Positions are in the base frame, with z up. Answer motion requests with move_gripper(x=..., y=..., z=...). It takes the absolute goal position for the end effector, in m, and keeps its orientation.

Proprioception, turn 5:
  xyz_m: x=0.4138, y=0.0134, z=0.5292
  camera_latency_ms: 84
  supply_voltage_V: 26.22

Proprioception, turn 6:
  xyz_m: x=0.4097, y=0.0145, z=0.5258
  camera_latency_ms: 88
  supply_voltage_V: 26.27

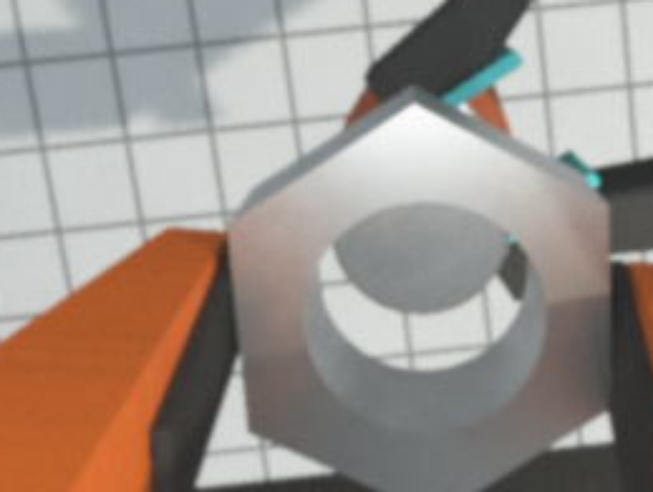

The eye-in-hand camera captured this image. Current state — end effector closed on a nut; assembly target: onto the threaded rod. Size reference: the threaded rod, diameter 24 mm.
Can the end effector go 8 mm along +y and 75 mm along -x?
move_gripper(x=0.3347, y=0.0225, z=0.5258)
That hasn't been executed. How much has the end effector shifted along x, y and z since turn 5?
x=-0.0041, y=0.0011, z=-0.0034
